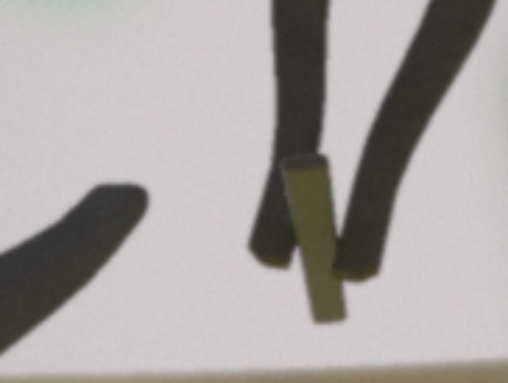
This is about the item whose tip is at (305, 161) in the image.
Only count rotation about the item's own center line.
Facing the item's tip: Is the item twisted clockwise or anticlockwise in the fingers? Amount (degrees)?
17.6 degrees anticlockwise

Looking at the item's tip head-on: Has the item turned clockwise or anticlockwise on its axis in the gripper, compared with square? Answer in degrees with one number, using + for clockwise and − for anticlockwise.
-17.6

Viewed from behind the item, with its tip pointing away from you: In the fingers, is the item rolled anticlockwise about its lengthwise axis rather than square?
No
